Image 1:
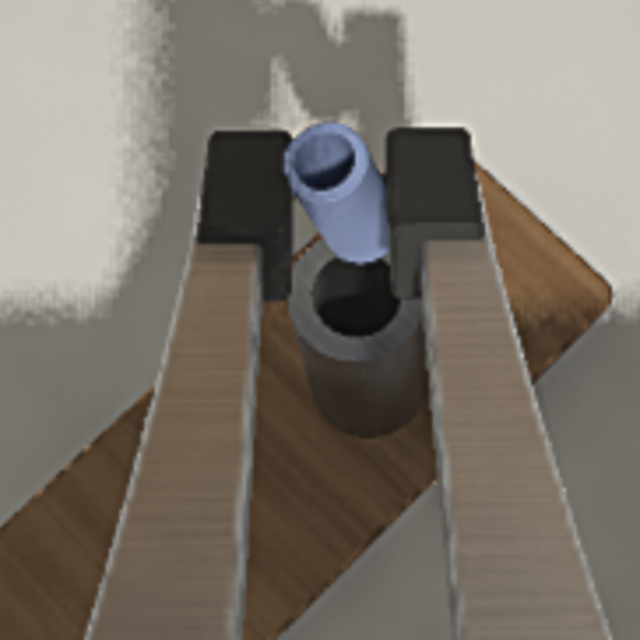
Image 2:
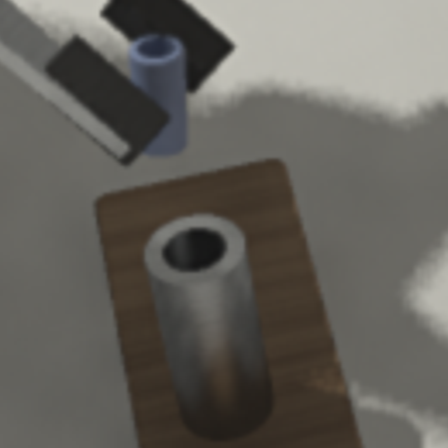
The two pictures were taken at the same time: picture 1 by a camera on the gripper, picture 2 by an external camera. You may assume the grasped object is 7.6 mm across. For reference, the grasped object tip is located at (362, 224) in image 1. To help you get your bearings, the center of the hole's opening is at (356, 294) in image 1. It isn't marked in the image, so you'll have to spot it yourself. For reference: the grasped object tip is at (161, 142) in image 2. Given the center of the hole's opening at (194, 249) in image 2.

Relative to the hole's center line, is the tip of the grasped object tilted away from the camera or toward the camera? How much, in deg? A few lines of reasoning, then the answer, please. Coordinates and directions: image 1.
Tip at (362, 224)
10 mm back along its center line: (339, 186)
If it were straight, that would be at (358, 185)
The difference has a component of 2.5 px away from the camera
At about 10.39 px/mm, that's 2.5 / 10.39 = 0.2 mm
Its top leans asin(0.2 / 10) = 1° that way, so its tip points toward the camera
So: toward, 1°
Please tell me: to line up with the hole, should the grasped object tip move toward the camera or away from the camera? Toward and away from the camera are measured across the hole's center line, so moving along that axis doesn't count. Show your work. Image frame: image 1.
Image 1: tip at (362, 224), hole at (356, 294)
Image 2: tip at (161, 142), hole at (194, 249)
Let g be the gap along the axis, d the offset away from image 1's camera, and s the offset to the right in image 1
s ≈ 1.5 mm
In image 1 it looks 6.4 mm out along the axis: 0.32 g + 0.95 d - 0.01 s = 6.4
In image 2 it looks 16.0 mm out along the axis: 0.73 g - 0.41 d - 0.55 s = 16.0
Solving: g = 22.6 mm, d = -0.9 mm
So: away
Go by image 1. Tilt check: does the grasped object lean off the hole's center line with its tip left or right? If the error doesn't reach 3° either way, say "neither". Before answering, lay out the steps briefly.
Tip at (362, 224)
10 mm back along its center line: (339, 186)
If it were straight, that would be at (358, 185)
The difference has a component of 18.8 px left
At about 11.15 px/mm, that's 18.8 / 11.15 = 1.7 mm
Its top leans asin(1.7 / 10) = 10° that way, so its tip points right
So: right
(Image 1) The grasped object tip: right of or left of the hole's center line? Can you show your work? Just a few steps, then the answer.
Tip at (362, 224), hole at (356, 294)
Gap along the axis ≈ 22.5 mm
Pushed straight in, it lands at (371, 298)
Its miss has a component of 13.5 px right
Scale that way ≈ 9.3 px/mm
Offset = 13.5 / 9.3 = 1.5 mm
So: right
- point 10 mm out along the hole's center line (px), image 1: (352, 263)
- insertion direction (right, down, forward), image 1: [0.05, 0.39, 0.92]
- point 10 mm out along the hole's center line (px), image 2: (184, 200)
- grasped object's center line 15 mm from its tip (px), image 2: (156, 53)
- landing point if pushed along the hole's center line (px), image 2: (185, 254)
